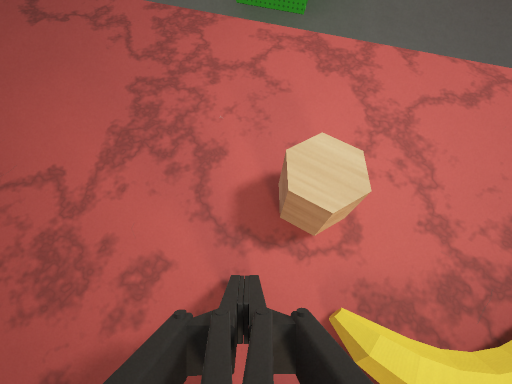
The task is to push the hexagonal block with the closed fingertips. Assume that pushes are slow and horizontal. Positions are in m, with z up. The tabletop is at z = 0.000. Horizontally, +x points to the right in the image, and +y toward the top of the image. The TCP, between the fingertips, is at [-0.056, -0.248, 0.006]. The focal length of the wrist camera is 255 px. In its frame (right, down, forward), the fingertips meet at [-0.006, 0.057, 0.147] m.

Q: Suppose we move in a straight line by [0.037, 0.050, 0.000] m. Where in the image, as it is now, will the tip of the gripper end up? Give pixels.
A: [301, 210]

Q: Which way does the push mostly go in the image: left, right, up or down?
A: up

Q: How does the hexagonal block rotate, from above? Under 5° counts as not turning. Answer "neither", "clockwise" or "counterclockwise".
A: neither

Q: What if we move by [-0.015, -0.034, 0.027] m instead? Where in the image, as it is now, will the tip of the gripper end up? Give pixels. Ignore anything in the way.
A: [206, 370]

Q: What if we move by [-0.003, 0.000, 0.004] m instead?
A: [238, 289]
